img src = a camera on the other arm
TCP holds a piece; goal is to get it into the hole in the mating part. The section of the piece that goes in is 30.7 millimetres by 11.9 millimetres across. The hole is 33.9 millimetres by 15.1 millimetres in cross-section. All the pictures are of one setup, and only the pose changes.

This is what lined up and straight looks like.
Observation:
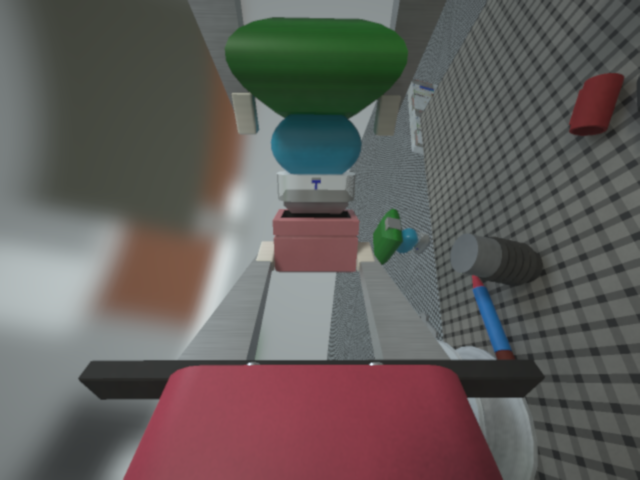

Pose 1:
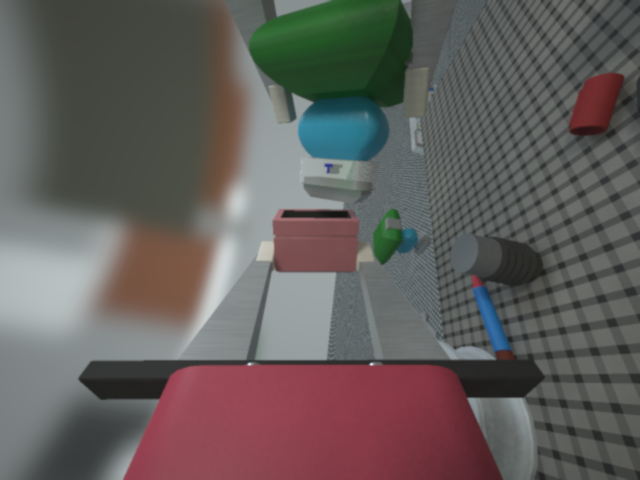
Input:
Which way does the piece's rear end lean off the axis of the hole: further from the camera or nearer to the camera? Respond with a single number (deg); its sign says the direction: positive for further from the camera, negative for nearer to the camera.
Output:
4
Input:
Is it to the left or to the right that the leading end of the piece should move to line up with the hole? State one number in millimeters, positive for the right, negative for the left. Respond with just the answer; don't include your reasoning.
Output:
-9.6
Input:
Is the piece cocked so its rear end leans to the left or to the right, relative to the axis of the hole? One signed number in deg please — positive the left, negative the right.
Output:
-3
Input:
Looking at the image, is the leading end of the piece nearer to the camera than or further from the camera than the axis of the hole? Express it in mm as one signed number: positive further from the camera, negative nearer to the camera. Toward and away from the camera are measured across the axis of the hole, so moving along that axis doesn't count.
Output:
-1.6
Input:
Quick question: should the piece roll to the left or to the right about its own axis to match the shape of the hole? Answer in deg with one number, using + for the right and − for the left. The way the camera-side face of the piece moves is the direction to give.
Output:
34
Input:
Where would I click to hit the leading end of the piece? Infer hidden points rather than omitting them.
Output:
(335, 199)
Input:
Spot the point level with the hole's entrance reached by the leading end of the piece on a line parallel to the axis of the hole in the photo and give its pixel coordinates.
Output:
(335, 215)
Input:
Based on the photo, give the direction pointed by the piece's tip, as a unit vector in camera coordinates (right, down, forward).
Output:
[-0.07, 0.95, 0.29]

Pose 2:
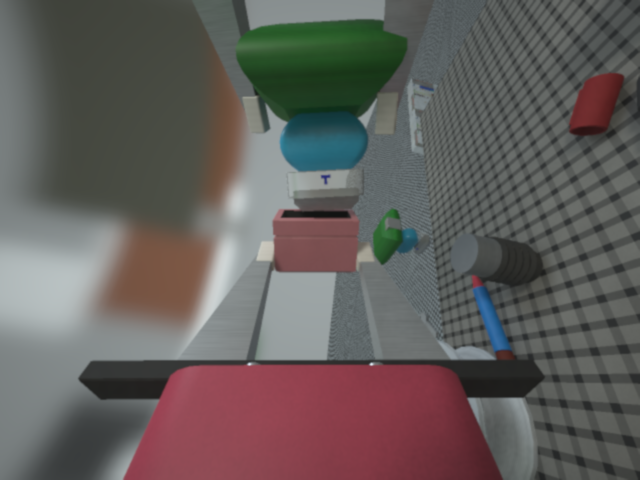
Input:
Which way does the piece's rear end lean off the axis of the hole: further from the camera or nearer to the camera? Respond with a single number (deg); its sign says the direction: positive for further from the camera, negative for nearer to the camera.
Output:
7
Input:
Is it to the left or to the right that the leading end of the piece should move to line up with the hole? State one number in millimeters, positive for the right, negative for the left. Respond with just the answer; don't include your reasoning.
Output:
-5.2
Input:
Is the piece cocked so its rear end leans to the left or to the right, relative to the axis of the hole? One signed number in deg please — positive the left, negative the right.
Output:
3
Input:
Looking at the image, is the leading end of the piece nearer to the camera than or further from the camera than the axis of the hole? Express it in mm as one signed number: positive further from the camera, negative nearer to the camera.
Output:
-0.2
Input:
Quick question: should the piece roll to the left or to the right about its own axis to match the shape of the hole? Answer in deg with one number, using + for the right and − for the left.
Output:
1
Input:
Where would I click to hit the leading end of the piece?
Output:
(326, 208)
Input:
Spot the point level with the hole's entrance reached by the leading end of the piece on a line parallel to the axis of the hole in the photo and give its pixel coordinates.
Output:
(326, 214)
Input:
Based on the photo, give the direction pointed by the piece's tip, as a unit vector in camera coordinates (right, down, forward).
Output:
[0.05, 0.97, 0.24]

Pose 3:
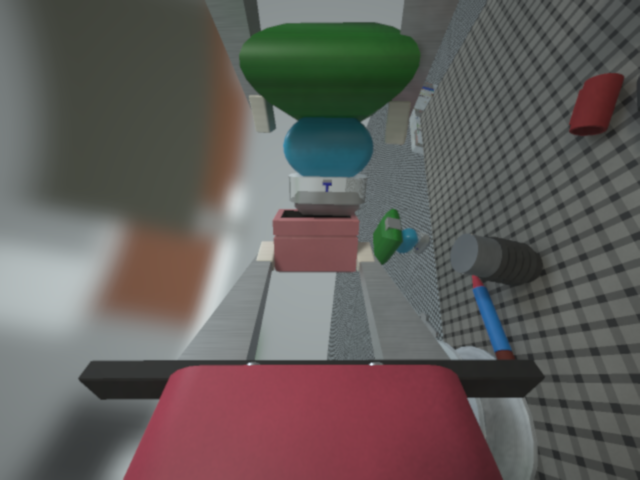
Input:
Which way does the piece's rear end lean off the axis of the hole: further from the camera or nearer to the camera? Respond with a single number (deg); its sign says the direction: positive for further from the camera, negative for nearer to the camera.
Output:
0
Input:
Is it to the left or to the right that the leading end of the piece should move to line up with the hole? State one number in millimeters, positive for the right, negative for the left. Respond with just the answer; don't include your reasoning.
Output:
-5.5
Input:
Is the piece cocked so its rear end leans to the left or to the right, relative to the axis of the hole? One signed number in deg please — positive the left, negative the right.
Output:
0
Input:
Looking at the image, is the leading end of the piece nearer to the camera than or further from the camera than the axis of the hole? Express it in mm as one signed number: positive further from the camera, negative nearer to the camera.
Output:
0.5
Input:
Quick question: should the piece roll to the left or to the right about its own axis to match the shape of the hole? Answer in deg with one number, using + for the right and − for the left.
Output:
4
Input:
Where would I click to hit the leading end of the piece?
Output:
(326, 212)
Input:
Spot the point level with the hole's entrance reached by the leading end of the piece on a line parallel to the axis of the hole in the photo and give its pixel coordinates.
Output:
(326, 214)
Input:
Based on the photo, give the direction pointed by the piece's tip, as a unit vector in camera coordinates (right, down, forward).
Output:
[-0.01, 0.93, 0.36]

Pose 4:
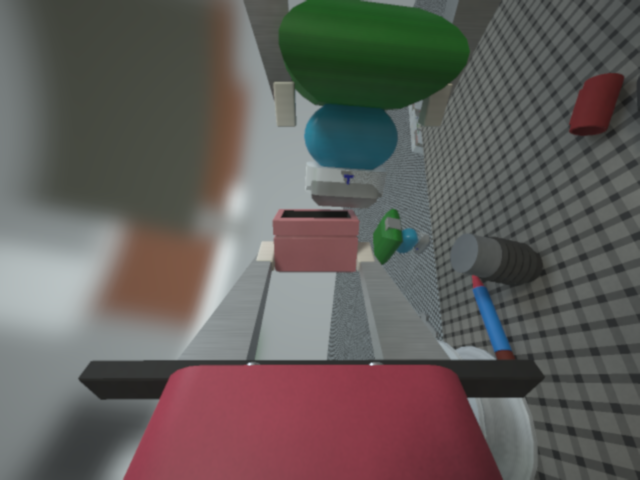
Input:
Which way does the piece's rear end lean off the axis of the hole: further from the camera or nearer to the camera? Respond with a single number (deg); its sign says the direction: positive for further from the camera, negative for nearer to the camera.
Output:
-5
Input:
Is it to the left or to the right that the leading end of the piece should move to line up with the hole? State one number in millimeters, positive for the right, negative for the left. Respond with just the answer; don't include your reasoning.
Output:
-12.7
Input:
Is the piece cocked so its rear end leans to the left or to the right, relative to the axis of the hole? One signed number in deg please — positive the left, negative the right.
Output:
-4
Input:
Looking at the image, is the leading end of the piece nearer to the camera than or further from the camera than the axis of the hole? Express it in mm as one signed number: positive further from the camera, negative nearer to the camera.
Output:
-0.1
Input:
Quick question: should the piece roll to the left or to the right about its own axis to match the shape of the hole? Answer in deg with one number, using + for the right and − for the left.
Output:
-3
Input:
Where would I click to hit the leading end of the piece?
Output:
(341, 204)
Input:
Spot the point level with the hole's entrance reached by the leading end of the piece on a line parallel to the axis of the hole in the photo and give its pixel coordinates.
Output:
(341, 214)
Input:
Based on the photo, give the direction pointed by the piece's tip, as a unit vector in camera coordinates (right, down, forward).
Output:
[-0.08, 0.90, 0.43]

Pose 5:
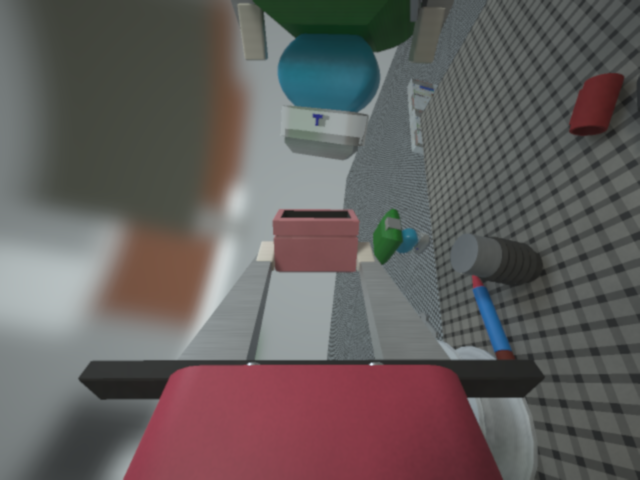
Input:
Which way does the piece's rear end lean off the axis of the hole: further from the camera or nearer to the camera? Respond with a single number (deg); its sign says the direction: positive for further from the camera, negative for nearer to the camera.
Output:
-3
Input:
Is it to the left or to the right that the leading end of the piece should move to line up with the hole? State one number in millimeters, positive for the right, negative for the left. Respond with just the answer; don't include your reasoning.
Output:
-2.0
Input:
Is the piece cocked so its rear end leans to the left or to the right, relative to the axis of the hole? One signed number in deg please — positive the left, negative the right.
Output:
-6
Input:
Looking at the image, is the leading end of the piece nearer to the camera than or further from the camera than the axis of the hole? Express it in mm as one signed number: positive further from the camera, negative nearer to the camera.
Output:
-2.9
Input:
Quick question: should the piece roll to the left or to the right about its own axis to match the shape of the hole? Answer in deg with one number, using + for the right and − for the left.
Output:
19
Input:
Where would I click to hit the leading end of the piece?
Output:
(320, 155)
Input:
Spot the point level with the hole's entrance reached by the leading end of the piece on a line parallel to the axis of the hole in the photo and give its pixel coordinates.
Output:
(320, 215)
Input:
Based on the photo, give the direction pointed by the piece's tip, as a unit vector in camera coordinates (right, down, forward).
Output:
[-0.11, 0.91, 0.41]

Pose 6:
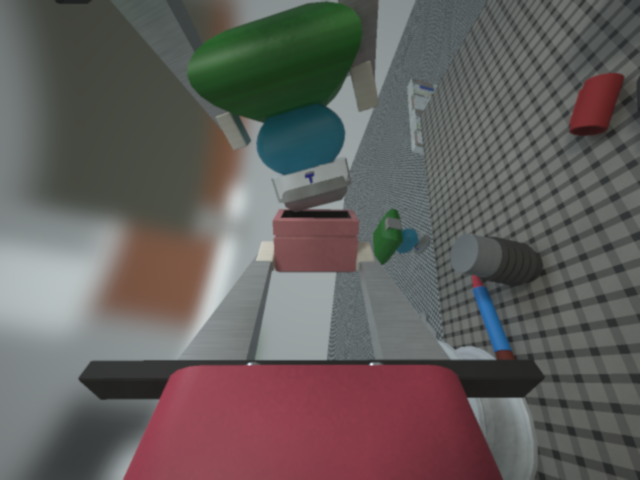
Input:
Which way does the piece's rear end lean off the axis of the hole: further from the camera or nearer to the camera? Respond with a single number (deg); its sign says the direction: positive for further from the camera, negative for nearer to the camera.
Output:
-1
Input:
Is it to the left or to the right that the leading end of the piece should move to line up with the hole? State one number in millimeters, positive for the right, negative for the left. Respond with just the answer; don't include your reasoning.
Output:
-1.1
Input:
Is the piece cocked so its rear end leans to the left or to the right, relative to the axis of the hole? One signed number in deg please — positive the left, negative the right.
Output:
15
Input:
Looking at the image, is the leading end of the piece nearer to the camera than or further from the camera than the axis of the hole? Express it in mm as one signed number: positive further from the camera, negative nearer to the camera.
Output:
1.9
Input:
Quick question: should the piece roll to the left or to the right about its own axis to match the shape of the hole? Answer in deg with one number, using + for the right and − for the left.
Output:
0
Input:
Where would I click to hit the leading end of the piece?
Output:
(318, 203)
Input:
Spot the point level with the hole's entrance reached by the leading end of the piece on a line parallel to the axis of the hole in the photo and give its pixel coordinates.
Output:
(318, 213)
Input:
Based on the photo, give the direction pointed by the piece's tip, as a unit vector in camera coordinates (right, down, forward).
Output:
[0.25, 0.90, 0.36]

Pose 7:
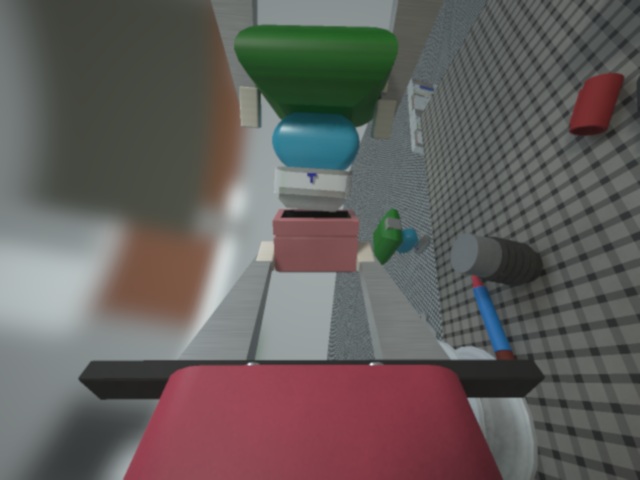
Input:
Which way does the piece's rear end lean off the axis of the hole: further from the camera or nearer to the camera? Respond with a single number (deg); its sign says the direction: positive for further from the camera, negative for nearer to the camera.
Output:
13
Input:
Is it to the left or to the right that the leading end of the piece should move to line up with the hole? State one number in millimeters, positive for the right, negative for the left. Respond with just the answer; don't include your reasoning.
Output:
2.0
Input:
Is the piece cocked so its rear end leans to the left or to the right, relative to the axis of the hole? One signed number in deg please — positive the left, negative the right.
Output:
-4
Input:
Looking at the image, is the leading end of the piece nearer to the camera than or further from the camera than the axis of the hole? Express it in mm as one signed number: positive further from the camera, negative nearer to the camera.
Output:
-2.3
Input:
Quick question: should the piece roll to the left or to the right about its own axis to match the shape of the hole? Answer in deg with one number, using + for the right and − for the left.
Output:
6
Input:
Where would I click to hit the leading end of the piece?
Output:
(311, 209)
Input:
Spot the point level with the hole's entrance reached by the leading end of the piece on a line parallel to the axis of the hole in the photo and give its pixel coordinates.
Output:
(311, 215)
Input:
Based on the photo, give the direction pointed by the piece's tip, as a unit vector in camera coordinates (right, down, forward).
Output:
[-0.08, 0.99, 0.14]
